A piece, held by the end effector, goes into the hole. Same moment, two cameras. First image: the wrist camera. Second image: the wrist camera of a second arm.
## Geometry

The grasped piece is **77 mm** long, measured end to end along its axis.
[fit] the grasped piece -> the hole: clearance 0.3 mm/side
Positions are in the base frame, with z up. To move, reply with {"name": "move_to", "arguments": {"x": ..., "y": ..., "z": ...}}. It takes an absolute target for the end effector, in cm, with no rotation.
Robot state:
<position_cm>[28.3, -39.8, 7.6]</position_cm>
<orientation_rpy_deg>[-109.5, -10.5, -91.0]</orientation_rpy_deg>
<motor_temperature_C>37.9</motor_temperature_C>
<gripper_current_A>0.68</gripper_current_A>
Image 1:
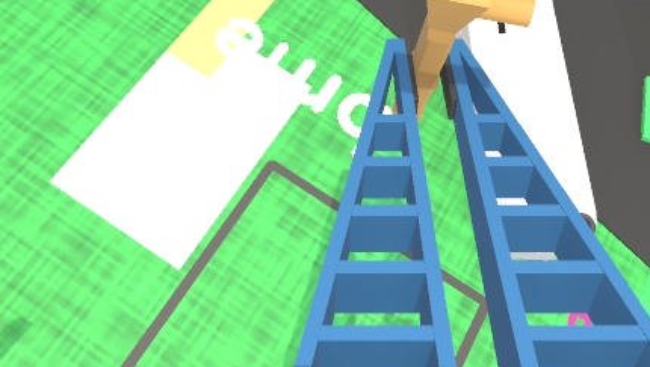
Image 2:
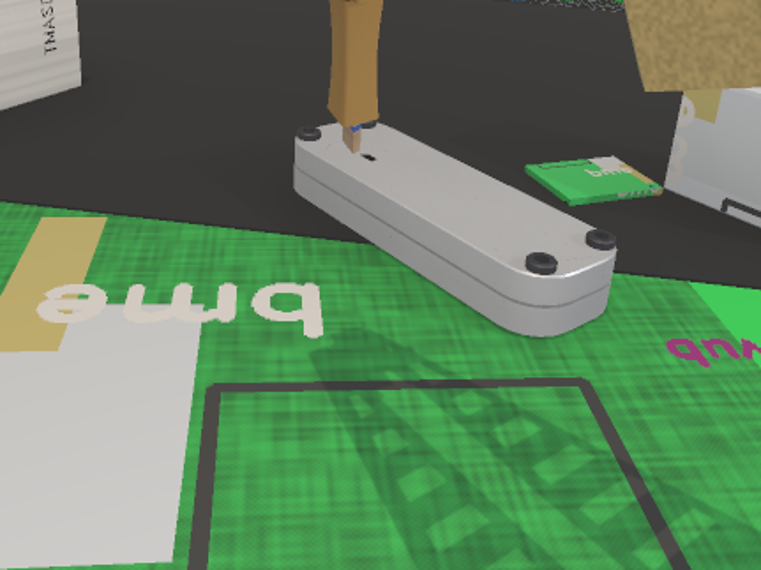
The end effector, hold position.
{"name": "move_to", "arguments": {"x": 28.3, "y": -39.8, "z": 7.6}}

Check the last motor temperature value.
37.9 C
